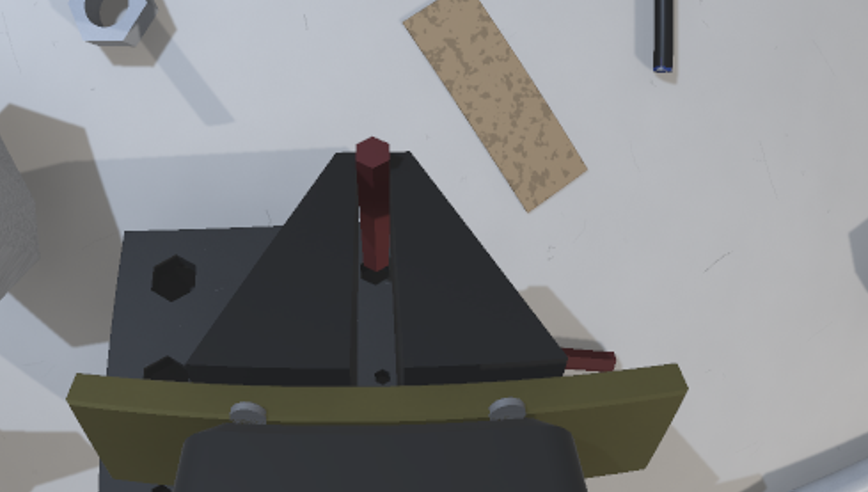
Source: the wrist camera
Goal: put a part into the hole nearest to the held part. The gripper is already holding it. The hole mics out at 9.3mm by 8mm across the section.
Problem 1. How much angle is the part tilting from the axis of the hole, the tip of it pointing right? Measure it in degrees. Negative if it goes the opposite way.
1
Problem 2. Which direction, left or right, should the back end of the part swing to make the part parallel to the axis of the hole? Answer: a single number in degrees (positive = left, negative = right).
-1
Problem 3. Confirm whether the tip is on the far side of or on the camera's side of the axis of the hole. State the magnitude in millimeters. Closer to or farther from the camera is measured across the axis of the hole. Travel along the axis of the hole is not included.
0.0 mm
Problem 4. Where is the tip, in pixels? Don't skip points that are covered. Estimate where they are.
[376, 258]
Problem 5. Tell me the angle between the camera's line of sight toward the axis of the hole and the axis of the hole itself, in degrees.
25 degrees
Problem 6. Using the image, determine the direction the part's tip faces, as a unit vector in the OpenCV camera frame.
[0.00, 0.58, 0.81]
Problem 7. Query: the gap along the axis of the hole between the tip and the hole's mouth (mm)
7.9 mm
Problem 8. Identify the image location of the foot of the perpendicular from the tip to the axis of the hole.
[374, 258]
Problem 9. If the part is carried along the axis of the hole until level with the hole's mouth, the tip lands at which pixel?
[376, 270]
